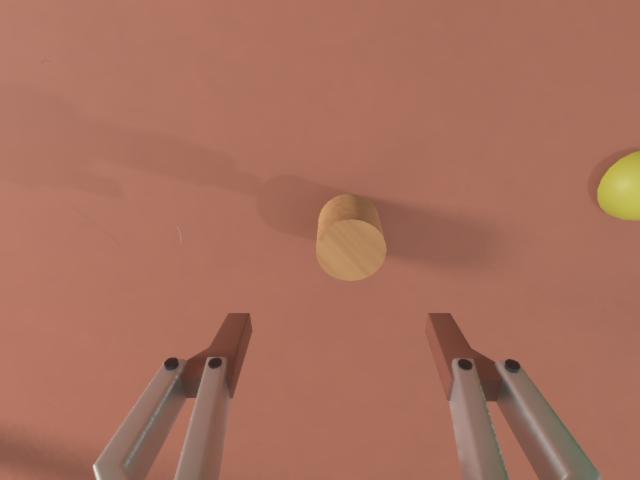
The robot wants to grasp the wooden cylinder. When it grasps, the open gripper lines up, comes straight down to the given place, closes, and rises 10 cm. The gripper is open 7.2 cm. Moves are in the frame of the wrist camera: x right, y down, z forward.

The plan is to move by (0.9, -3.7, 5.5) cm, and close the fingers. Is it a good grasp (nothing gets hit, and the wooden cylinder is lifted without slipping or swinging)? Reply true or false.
true

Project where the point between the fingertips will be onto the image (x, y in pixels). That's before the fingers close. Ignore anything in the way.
(348, 234)
